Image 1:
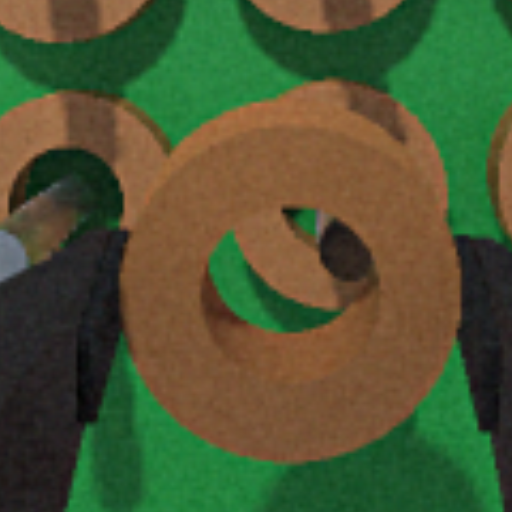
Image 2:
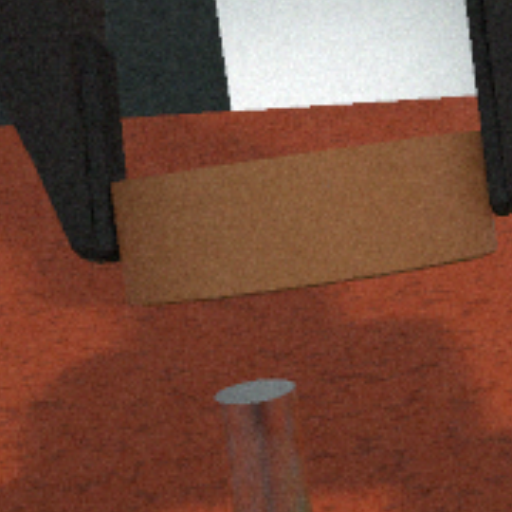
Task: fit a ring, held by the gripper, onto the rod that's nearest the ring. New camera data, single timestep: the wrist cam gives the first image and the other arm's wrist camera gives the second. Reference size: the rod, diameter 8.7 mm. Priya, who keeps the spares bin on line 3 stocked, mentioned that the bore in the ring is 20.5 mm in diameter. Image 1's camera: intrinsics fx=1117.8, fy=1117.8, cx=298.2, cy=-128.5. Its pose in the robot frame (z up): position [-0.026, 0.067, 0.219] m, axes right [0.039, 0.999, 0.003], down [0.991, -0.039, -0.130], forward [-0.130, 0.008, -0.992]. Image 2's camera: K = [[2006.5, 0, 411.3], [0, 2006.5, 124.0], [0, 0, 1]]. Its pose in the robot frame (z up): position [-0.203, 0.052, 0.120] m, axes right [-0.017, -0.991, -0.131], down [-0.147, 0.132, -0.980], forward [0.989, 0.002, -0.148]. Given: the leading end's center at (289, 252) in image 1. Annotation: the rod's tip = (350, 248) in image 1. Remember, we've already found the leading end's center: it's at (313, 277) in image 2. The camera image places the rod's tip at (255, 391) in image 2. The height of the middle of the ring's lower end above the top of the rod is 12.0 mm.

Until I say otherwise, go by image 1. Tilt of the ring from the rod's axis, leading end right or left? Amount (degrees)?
1° left

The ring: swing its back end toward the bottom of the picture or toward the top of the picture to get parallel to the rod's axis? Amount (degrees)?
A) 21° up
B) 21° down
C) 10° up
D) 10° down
C

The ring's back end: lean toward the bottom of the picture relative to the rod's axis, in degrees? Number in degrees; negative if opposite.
10

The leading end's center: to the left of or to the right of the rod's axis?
Left

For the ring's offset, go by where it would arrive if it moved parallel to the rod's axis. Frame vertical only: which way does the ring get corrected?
Toward the bottom

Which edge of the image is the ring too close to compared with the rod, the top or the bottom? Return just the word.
top
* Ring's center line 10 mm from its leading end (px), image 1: (290, 285)
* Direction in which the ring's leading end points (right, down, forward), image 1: [-0.02, -0.04, 1.00]
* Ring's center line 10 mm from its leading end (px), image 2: (300, 182)
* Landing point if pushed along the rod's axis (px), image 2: (329, 387)
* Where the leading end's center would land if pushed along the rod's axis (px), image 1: (290, 234)
